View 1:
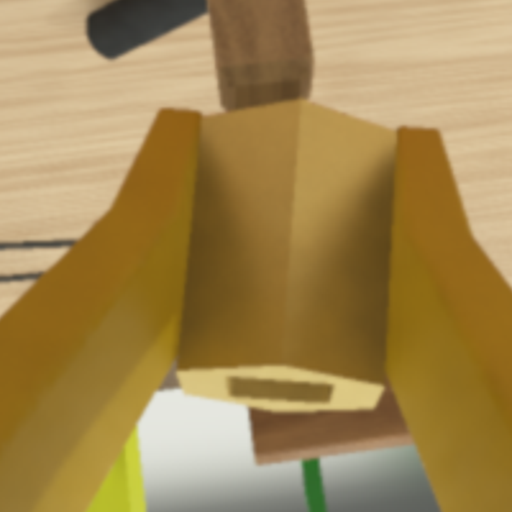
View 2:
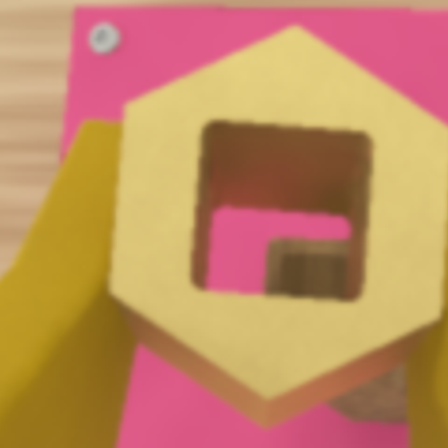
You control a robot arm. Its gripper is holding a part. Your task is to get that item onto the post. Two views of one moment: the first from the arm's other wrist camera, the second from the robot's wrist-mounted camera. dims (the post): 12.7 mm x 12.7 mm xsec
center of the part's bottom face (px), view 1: [297, 144]
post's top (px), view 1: [268, 97]
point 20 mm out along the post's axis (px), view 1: [287, 238]
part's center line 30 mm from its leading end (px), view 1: [281, 365]
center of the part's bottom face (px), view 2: [277, 280]
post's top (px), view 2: [321, 297]
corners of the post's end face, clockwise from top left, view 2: [273, 243], [377, 247], [370, 353], [265, 347]
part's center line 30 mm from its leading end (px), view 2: [281, 218]
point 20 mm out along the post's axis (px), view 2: [283, 257]
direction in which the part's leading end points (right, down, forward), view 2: [-0.02, 0.10, 0.99]
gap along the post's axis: 7.1 mm
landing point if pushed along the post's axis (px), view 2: [290, 293]
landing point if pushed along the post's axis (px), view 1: [290, 95]

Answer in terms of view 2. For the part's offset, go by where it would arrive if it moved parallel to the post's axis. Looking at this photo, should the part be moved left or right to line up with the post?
It should be moved right.

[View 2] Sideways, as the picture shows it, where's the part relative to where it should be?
Too far left

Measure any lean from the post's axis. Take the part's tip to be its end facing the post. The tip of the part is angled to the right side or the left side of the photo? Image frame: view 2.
It is angled to the left side.

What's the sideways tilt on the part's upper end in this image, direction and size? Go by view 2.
Right, 12°

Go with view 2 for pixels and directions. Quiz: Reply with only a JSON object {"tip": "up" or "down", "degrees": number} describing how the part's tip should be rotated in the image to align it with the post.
{"tip": "down", "degrees": 2}

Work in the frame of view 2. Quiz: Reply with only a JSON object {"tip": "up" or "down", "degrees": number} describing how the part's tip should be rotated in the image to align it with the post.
{"tip": "down", "degrees": 2}

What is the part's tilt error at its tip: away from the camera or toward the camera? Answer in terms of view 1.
The tip is off by 2° away from the camera.
